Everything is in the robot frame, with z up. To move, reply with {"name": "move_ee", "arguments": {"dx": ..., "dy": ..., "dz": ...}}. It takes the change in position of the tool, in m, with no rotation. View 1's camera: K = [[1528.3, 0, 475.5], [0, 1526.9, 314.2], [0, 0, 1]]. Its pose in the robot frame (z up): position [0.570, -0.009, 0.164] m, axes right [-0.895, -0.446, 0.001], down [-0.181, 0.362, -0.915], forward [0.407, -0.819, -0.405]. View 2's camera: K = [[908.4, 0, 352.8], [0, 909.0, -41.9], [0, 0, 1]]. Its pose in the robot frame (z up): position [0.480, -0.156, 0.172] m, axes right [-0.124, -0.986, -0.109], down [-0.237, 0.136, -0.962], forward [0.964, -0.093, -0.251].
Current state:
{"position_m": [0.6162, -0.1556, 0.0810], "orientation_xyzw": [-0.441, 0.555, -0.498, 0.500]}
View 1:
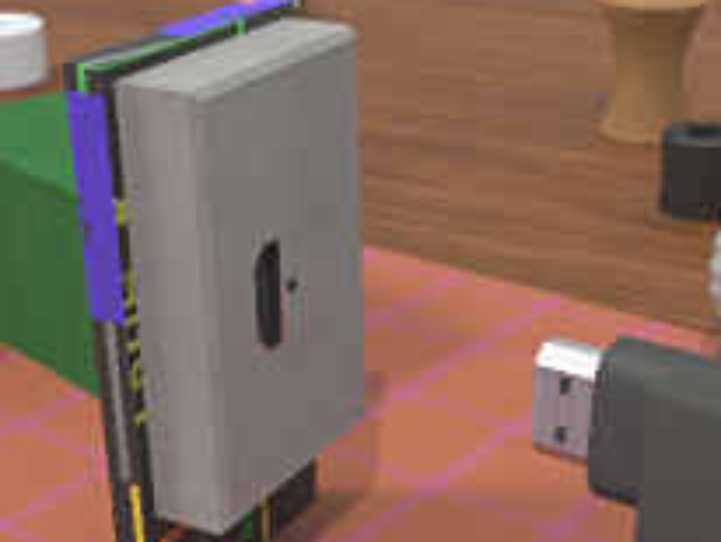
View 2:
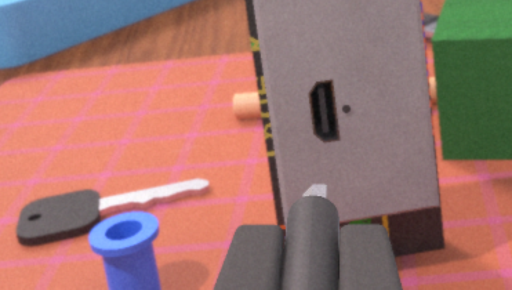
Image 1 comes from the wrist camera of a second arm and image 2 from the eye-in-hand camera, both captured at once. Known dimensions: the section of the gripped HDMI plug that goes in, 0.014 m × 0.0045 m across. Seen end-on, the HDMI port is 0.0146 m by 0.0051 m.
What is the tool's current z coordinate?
0.0810
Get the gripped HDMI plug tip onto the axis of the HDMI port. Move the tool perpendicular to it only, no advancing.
{"name": "move_ee", "arguments": {"dx": 0.0000, "dy": -0.0059, "dz": 0.0023}}
